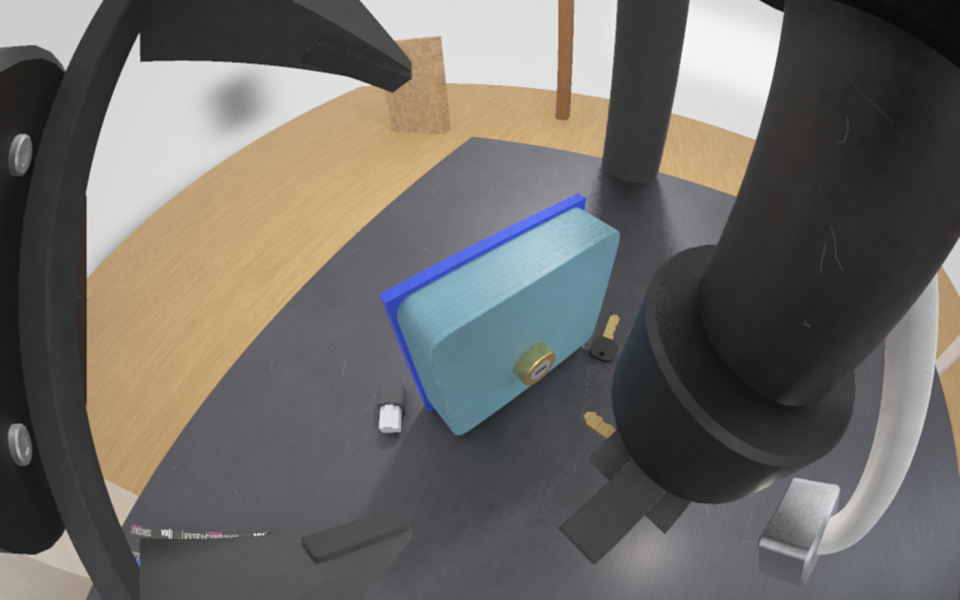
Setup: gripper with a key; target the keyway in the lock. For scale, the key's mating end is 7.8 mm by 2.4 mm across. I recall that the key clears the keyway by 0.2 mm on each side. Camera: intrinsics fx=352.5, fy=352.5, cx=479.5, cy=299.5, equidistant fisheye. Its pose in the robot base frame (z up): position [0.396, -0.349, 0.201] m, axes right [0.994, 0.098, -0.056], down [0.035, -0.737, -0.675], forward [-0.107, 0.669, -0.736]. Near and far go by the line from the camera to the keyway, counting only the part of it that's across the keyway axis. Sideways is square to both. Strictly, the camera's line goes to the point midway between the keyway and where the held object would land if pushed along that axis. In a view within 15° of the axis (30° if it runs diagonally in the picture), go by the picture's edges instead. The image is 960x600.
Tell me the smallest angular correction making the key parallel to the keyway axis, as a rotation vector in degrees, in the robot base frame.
[-4, -3, -11]

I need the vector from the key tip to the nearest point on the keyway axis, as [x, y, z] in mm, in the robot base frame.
[1.3, 1.2, -1.9]

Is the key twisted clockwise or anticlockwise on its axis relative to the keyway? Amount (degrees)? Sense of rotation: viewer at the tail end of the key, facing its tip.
Can't tell exactly from this view: somewhere between 6° clockwise and 24° anticlockwise. I'd look again from closer, or from another side.

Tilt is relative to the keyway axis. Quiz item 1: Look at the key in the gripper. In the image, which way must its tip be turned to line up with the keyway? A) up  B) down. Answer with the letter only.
A

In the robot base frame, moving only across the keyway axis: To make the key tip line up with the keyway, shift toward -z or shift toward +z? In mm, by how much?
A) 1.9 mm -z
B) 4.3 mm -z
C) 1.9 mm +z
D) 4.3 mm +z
A

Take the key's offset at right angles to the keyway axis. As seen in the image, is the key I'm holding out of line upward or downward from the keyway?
downward

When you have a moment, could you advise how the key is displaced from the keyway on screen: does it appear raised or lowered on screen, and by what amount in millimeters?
Lowered, 0.8 mm

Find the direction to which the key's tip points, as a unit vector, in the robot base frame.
[-0.80, 0.59, 0.08]

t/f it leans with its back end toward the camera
false

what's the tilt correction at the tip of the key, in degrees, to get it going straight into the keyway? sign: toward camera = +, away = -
-9°

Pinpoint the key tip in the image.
(585, 414)

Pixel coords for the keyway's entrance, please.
(540, 369)

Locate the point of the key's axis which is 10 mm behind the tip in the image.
(601, 426)

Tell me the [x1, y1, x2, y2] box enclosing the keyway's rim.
[534, 364, 546, 375]

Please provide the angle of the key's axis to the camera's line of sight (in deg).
90°

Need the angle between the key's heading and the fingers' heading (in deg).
95°

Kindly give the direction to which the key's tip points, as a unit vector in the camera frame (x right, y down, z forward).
[-0.74, -0.52, 0.42]

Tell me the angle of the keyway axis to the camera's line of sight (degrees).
71°

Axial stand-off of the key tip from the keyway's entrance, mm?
34.2 mm

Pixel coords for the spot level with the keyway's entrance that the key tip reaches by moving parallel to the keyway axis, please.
(538, 370)

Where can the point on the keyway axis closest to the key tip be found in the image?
(586, 413)

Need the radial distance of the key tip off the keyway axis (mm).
2.6 mm
